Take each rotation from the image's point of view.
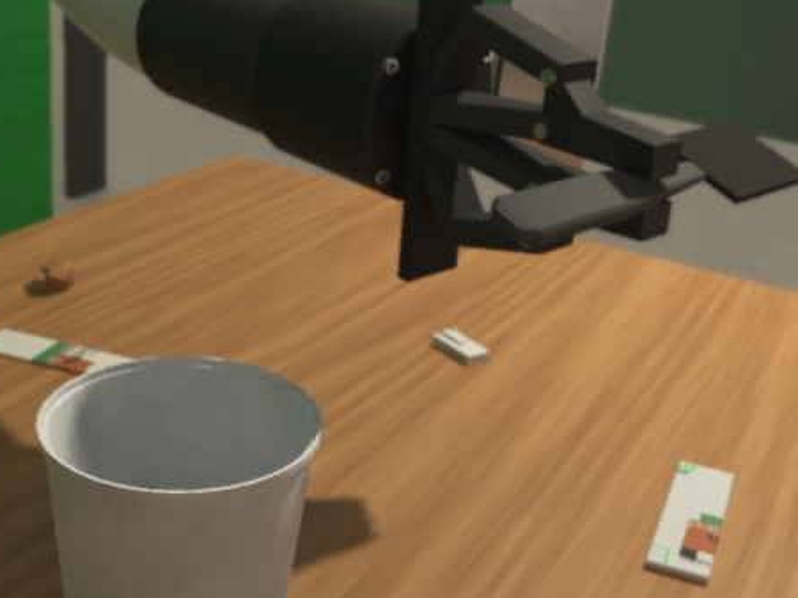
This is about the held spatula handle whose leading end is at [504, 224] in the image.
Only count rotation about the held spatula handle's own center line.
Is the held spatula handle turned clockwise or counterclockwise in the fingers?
Clockwise
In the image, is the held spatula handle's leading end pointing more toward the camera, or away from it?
Toward
